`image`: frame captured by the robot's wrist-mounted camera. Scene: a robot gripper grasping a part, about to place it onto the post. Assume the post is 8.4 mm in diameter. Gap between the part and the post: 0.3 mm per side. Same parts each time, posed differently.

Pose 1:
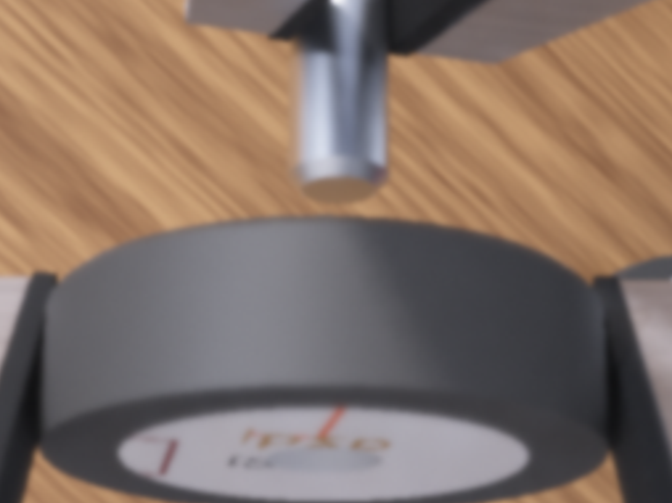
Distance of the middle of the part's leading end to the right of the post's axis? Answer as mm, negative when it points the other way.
-1.1

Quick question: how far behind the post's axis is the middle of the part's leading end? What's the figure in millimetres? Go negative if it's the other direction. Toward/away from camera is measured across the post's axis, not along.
-1.6

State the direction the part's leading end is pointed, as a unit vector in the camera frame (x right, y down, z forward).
[0.01, -0.96, 0.30]

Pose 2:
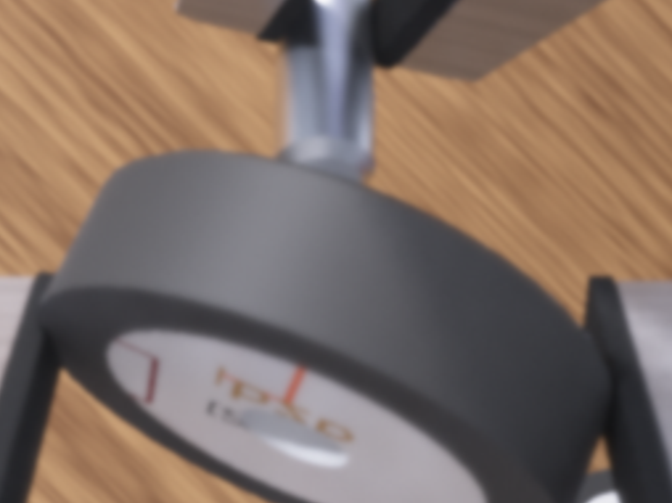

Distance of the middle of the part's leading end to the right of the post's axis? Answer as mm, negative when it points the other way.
+2.3

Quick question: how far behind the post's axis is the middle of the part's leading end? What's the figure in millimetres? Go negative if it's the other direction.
+1.4

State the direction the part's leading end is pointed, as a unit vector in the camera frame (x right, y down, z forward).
[0.39, -0.86, 0.34]

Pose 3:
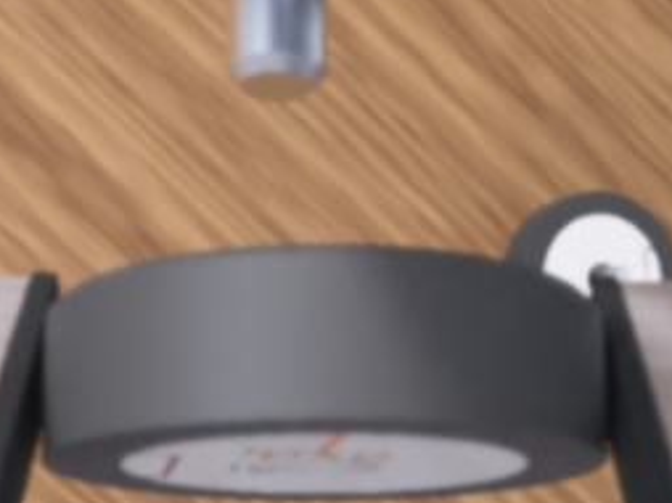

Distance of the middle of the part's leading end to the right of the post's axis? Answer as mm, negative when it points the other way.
+3.9

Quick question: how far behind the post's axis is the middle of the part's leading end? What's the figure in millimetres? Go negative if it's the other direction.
-0.4

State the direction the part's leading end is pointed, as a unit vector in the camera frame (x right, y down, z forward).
[0.00, -0.98, 0.22]

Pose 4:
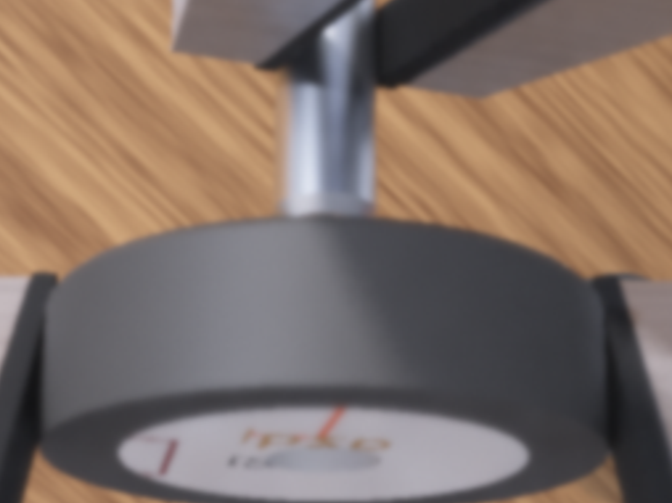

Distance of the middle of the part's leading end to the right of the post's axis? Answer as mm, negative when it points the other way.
0.0

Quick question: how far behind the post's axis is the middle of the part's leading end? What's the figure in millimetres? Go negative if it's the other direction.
0.0

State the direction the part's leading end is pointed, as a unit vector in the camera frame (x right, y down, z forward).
[0.01, -0.96, 0.30]

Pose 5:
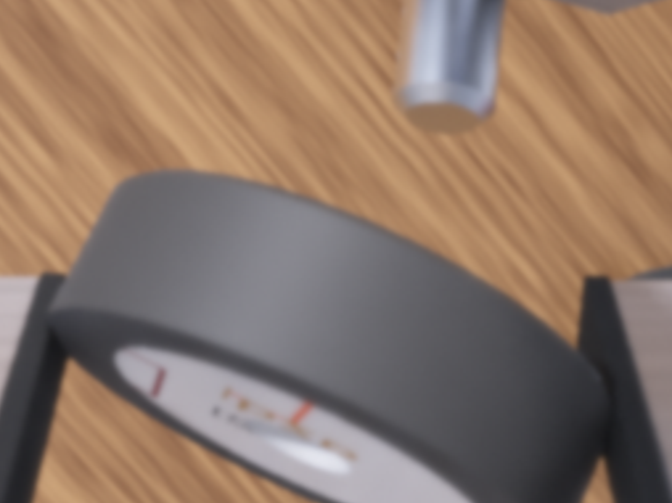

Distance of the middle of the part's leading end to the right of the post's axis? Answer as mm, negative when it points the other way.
-4.7

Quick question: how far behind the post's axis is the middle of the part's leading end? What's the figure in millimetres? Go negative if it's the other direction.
+1.3

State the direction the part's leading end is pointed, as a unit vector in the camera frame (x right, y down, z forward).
[0.42, -0.87, 0.25]

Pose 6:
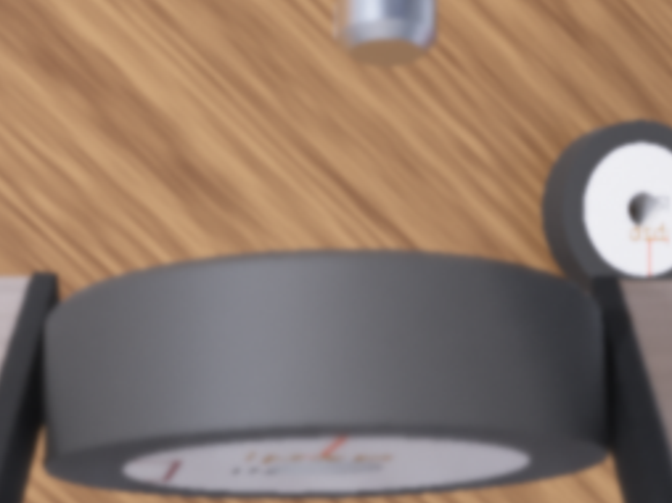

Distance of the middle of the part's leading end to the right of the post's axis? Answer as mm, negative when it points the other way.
-5.1

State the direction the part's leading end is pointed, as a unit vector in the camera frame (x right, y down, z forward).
[-0.02, -0.98, 0.21]

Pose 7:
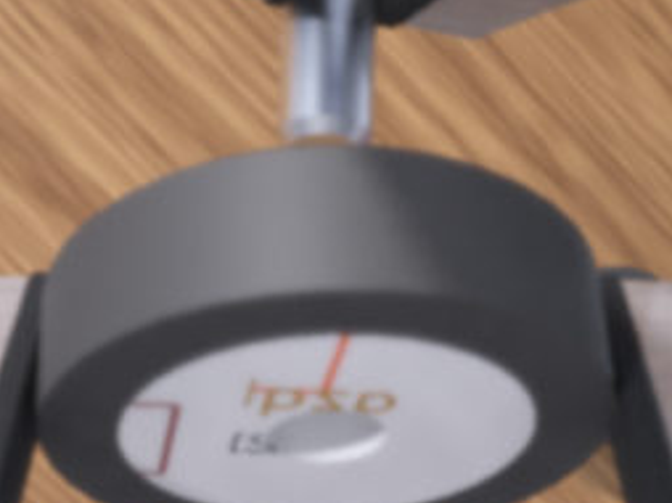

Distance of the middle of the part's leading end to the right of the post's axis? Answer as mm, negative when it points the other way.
+0.2

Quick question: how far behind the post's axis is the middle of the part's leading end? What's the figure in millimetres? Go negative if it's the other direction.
-7.0

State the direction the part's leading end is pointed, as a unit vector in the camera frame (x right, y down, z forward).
[-0.04, -0.87, 0.48]

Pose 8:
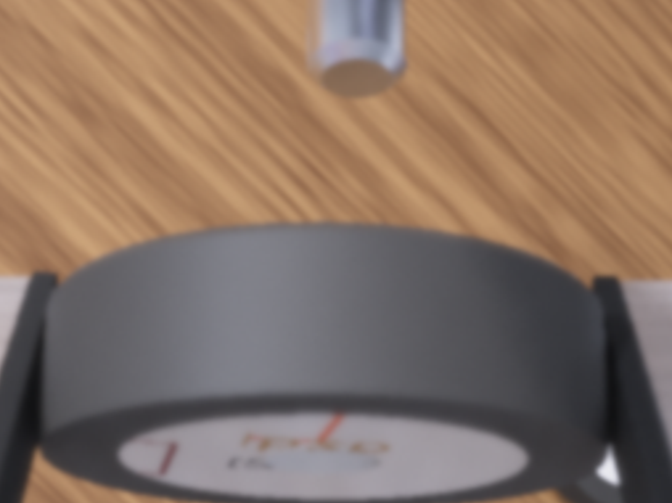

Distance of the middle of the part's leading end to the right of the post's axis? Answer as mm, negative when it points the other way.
-2.6

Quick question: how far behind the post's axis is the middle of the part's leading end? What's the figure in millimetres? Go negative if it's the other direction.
+0.3

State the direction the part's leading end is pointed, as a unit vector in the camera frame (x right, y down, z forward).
[0.01, -0.96, 0.28]
